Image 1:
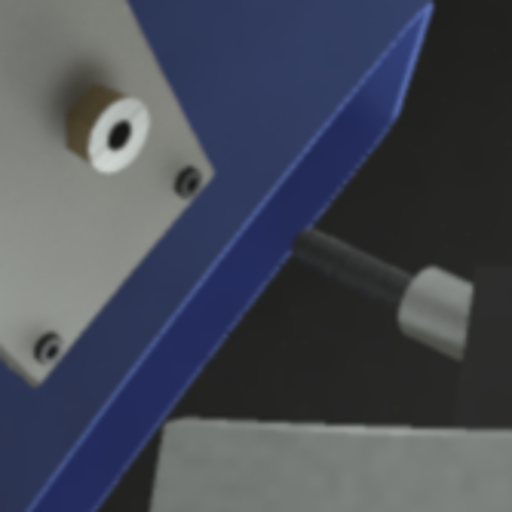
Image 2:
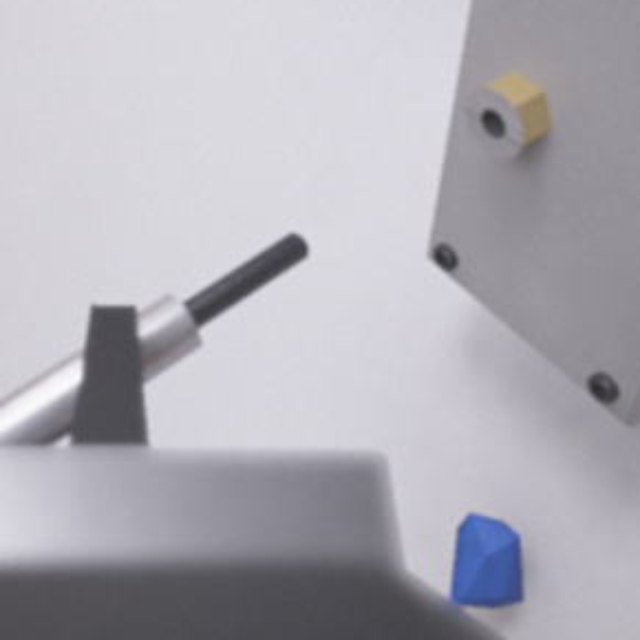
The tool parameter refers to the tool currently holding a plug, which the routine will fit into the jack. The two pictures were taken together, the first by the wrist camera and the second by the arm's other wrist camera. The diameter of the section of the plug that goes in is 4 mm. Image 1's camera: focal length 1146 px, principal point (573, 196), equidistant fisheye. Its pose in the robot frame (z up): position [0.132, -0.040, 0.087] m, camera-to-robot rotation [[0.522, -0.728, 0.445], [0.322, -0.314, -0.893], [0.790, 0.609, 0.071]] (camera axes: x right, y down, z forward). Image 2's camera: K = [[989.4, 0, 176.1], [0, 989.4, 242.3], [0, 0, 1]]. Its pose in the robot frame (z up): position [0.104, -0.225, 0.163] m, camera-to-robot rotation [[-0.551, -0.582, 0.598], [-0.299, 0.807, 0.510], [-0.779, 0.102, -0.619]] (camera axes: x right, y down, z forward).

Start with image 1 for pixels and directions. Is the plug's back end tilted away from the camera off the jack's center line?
no

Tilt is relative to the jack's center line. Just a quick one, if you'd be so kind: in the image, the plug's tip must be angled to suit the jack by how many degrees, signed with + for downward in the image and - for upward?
-3°

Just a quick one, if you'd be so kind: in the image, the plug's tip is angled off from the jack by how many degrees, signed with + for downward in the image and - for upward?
+3°

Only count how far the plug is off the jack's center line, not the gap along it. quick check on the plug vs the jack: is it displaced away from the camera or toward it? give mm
toward the camera, 1.7 mm

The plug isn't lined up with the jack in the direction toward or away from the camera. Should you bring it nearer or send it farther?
Farther
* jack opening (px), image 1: (119, 135)
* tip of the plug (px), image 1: (300, 242)
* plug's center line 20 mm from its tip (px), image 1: (437, 308)
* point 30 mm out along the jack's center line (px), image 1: (287, 234)
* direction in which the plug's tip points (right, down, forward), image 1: [-0.84, -0.33, 0.42]
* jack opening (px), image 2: (493, 123)
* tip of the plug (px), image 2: (303, 242)
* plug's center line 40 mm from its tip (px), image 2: (27, 422)
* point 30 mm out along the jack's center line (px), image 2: (319, 220)
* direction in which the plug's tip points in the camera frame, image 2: [0.82, -0.52, 0.23]
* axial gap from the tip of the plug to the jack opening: 33.0 mm
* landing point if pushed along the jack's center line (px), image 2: (494, 135)
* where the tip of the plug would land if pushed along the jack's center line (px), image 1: (111, 131)
